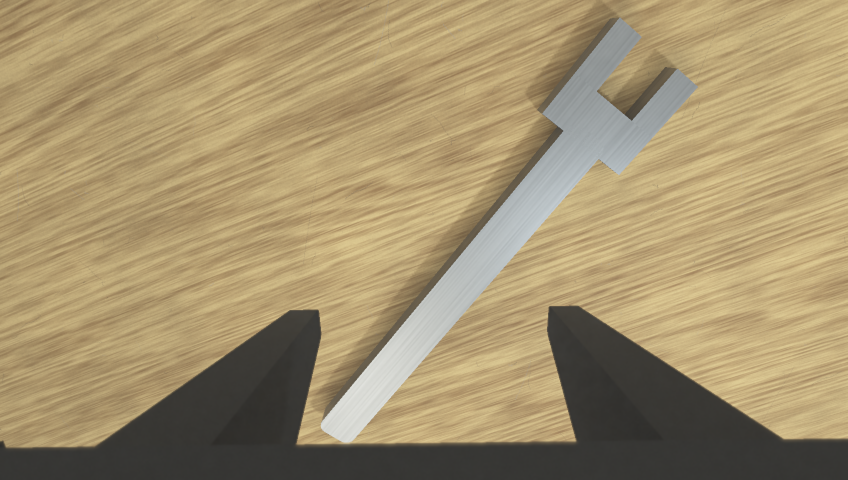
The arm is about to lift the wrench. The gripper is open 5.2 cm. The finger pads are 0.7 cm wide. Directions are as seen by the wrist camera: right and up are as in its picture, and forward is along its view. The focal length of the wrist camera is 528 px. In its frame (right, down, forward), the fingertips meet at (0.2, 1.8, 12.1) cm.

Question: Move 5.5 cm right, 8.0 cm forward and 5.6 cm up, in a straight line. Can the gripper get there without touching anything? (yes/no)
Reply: yes

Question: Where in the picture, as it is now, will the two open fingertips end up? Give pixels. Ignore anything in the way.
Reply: (505, 142) and (643, 139)

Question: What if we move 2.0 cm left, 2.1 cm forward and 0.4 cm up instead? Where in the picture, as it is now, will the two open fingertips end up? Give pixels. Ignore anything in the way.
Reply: (261, 293) and (454, 290)

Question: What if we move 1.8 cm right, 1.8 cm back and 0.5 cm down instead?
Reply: (392, 359) and (659, 355)
